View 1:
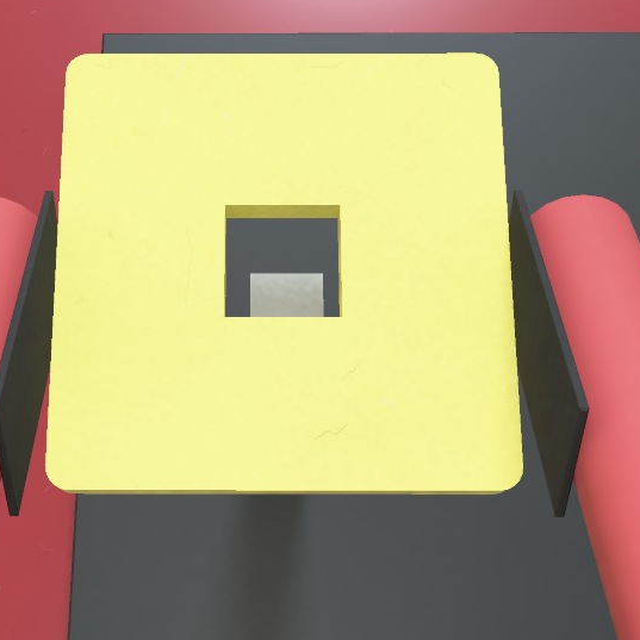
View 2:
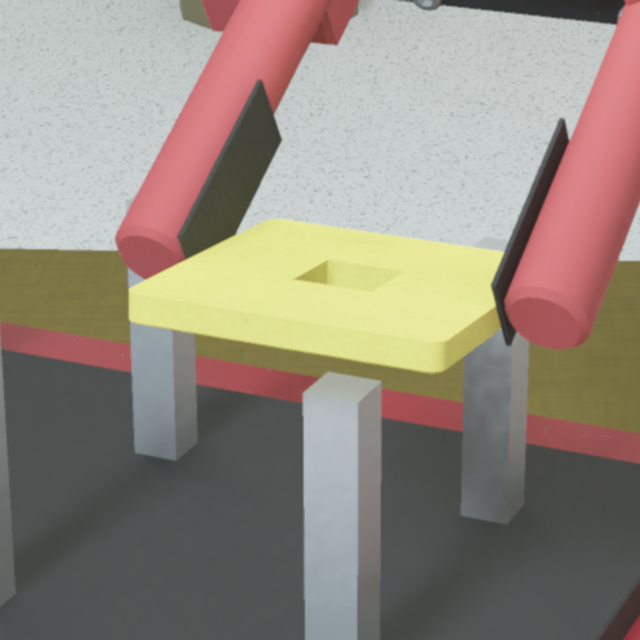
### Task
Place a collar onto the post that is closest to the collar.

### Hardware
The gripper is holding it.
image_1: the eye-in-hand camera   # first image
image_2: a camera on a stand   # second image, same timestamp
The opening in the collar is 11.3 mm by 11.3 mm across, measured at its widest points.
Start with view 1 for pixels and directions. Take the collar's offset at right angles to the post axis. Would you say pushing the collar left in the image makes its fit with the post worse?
Yes
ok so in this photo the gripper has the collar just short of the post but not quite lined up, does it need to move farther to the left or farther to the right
farther to the right
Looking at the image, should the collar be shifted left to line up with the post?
No
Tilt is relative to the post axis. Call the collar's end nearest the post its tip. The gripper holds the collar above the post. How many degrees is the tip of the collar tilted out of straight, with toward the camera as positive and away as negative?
-5°
